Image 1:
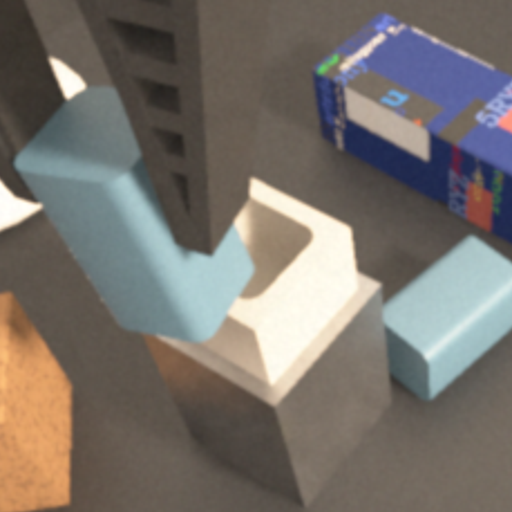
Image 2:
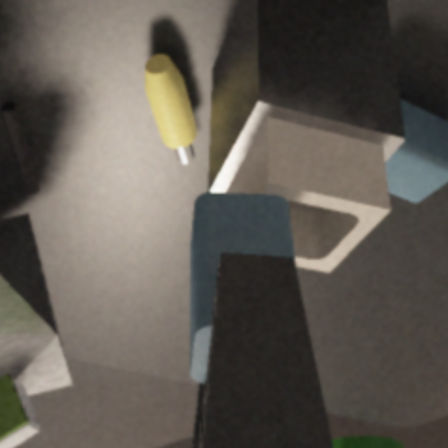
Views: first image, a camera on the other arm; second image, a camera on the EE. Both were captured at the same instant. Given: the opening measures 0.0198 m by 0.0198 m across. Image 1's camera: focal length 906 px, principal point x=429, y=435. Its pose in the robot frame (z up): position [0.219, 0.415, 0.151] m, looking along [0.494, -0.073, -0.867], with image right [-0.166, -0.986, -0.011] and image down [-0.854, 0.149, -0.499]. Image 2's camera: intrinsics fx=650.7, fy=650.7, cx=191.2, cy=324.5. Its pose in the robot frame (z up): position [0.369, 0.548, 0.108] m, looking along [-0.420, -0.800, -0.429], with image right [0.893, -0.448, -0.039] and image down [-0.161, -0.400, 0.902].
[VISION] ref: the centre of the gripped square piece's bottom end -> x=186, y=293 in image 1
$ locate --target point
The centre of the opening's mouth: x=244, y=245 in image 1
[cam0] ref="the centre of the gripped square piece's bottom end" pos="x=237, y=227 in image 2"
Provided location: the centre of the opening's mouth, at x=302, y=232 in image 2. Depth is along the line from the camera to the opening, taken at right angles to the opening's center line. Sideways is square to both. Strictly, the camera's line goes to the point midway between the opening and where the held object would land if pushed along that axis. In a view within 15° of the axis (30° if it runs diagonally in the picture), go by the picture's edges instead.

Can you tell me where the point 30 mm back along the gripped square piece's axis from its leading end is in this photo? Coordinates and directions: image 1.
x=107, y=148
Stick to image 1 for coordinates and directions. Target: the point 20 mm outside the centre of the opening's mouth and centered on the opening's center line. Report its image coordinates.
x=220, y=160
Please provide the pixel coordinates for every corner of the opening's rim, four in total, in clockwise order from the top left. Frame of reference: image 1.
x=166, y=257, x=237, y=189, x=321, y=232, x=252, y=305
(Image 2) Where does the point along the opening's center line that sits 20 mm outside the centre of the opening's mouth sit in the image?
x=305, y=313
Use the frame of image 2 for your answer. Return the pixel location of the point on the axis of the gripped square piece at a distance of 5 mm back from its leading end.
x=238, y=244
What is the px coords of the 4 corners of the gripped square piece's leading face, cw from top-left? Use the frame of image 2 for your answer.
x=195, y=191, x=291, y=195, x=275, y=259, x=189, y=255
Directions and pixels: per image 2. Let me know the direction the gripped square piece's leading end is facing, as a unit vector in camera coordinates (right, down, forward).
[0.00, -0.82, 0.58]
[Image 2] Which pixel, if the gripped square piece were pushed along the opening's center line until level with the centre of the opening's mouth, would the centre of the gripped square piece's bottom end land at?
x=237, y=219
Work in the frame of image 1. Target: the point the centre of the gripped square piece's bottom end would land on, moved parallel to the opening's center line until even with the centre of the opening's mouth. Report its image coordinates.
x=189, y=300
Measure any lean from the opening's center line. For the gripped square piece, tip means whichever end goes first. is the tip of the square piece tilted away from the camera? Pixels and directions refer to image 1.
no
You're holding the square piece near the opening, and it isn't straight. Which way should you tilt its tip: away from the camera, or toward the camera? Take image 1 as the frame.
away
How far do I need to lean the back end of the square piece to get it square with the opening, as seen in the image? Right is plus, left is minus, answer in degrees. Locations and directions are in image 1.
6°
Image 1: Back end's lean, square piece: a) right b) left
b
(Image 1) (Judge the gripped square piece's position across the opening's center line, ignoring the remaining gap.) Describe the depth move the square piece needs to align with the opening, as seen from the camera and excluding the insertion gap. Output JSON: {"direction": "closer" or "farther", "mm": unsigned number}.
{"direction": "farther", "mm": 8.9}
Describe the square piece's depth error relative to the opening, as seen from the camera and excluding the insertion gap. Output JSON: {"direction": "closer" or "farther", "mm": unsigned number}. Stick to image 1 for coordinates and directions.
{"direction": "closer", "mm": 8.9}
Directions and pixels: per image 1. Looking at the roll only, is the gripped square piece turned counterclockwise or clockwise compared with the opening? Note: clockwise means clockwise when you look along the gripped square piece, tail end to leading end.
Counterclockwise
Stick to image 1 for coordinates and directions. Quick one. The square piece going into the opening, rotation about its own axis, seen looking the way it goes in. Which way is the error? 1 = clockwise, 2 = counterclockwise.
2
